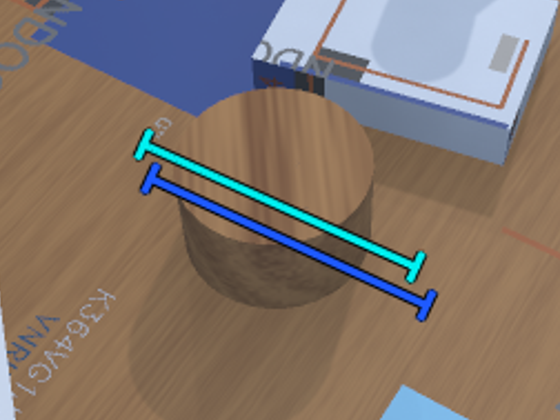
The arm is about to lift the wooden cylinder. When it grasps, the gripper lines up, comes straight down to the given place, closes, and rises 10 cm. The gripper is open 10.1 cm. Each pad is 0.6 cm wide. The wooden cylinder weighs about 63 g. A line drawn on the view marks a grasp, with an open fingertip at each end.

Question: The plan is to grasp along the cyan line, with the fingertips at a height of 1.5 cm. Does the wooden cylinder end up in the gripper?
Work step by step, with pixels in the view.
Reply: Open fingertips: (143, 144) and (415, 267)
Way in: clear.
The fingers overlap it by 2.0 cm from their tips.
Width at the pads: 6.0 cm
Once gripped, the pads press on it head-on.
Weight: about 63 g
Center of mass: (276, 197), 0.1 cm horizontally from the middle of where it's gripped
The pads can hold that.
Answer: Yes.
